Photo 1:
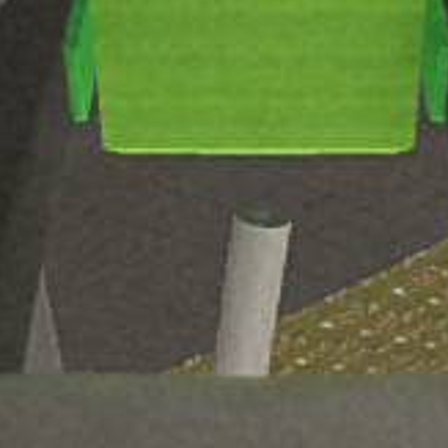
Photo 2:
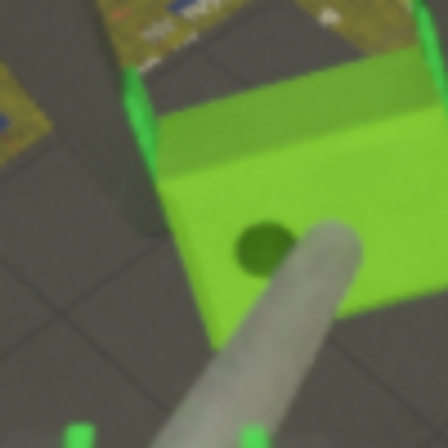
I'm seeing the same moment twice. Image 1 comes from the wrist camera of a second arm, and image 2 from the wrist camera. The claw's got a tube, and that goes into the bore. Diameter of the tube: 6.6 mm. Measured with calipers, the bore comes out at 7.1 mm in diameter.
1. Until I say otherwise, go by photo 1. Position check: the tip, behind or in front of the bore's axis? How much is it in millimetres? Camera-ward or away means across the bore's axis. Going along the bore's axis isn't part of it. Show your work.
Photo 1: tip at (262, 216), bore at (197, 108)
Photo 2: tip at (331, 252), bore at (266, 253)
Let g be the gap along the axis, d the offset away from photo 1's camera, and s the offset to the right in photo 1
s ≈ 7.2 mm
In photo 1 it looks 12.8 mm out along the axis: 0.85 g - 0.53 d + 0.02 s = 12.8
In photo 2 it looks 0.5 mm out along the axis: 0.42 g + 0.9 d - 0.14 s = 0.5
Solving: g = 12.3 mm, d = -4.1 mm
Final answer: In front, 4.1 mm

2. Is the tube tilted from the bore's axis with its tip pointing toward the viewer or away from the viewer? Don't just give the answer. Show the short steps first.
Tip at (262, 216)
20 mm back along its center line: (241, 363)
If it were straight, that would be at (262, 338)
The difference has a component of 28.9 px toward the viewer
At about 5.6 px/mm, that's 28.9 / 5.6 = 5.2 mm
Its rear end leans asin(5.2 / 20) = 15° that way, so its tip points away from the viewer
Final answer: Away

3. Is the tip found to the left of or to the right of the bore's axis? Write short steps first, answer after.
Tip at (262, 216), bore at (197, 108)
Gap along the axis ≈ 12.4 mm
Pushed straight in, it lands at (263, 126)
Its miss has a component of 65.3 px to the right
Scale that way ≈ 9.02 px/mm
Offset = 65.3 / 9.02 = 7.2 mm
Final answer: Right

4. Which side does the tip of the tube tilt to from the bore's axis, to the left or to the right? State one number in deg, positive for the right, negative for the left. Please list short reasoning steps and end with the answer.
Tip at (262, 216)
20 mm back along its center line: (241, 363)
If it were straight, that would be at (262, 338)
The difference has a component of 22.7 px to the left
At about 8.03 px/mm, that's 22.7 / 8.03 = 2.8 mm
Its rear end leans asin(2.8 / 20) = 8° that way, so its tip points to the right
Final answer: 8

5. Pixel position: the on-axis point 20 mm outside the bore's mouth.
(202, 245)

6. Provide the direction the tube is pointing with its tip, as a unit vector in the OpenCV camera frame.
[0.13, -0.97, -0.20]

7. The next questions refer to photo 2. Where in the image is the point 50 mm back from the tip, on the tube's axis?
(247, 388)

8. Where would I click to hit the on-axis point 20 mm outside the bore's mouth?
(275, 336)

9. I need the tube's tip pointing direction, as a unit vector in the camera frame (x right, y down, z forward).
[0.23, -0.38, 0.89]

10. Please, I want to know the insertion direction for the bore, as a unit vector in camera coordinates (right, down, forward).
[0.02, -0.58, 0.81]

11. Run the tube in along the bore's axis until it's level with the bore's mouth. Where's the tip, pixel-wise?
(322, 204)
